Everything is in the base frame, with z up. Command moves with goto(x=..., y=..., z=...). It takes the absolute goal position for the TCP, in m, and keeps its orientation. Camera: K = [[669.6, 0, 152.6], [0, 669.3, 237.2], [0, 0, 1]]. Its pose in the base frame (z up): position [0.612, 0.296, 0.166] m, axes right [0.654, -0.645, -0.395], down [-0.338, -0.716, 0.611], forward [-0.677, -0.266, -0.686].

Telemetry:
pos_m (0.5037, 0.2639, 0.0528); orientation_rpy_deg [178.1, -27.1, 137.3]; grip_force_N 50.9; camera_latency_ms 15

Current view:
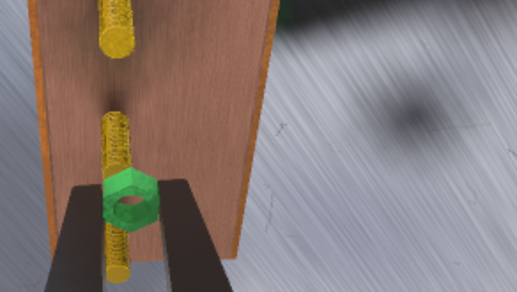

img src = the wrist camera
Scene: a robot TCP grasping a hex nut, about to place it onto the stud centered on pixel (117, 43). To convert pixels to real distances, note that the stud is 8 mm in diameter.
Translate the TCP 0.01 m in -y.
goto(x=0.5037, y=0.2539, z=0.0528)
